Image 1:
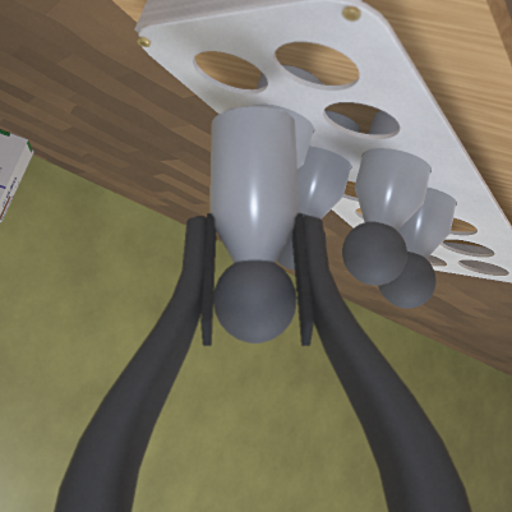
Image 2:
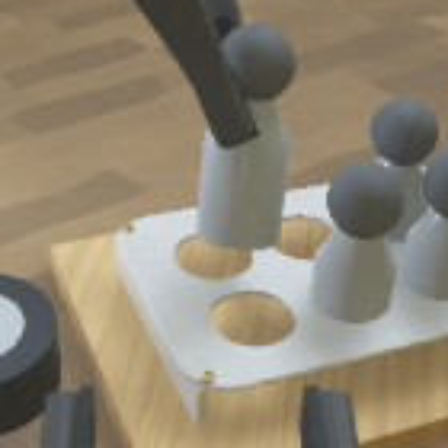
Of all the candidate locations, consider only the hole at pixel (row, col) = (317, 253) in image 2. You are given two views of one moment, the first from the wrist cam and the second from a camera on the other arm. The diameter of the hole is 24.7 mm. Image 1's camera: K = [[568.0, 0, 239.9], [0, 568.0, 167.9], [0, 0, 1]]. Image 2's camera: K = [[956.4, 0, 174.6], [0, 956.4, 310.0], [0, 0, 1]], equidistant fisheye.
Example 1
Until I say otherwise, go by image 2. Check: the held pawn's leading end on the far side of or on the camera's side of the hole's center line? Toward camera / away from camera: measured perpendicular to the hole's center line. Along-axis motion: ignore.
far side

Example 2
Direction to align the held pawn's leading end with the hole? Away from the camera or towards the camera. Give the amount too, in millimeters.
towards, 14.1 mm

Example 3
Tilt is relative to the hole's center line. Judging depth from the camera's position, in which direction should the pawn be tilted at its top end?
Toward the camera's position

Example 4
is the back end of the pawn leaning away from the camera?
yes
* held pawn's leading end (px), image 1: [253, 123]
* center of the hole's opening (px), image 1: [230, 73]
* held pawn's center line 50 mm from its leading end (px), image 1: [254, 301]
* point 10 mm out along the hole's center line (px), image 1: [220, 101]
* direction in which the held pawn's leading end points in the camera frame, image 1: [0.00, -0.94, 0.33]
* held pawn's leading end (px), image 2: [237, 237]
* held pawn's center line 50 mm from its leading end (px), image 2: [256, 62]
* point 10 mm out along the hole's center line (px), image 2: [255, 289]
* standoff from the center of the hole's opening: 17.3 mm
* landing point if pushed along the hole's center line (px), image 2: [234, 285]
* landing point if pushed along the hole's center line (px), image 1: [270, 71]
